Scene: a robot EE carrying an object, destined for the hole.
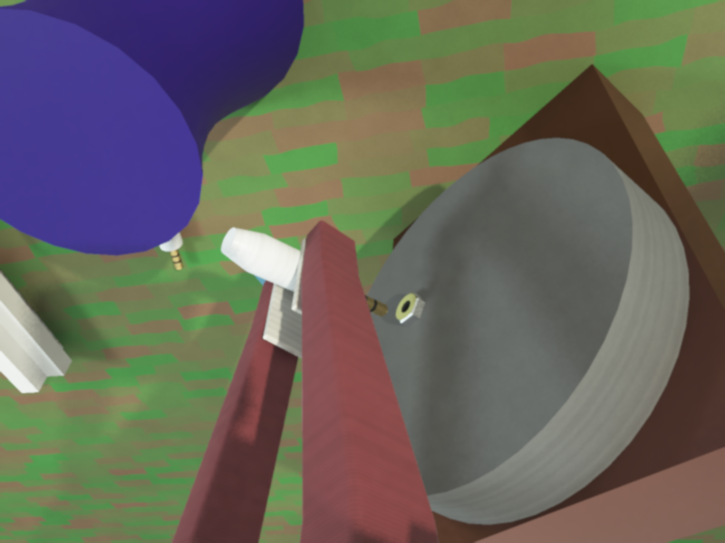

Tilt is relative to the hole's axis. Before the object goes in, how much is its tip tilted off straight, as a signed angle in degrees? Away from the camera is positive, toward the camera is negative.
+9°

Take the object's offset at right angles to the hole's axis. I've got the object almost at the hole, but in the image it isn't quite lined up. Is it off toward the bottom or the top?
bottom

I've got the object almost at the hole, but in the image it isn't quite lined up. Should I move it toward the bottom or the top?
top

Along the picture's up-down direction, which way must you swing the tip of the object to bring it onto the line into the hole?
Downward

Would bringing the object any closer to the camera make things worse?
Yes
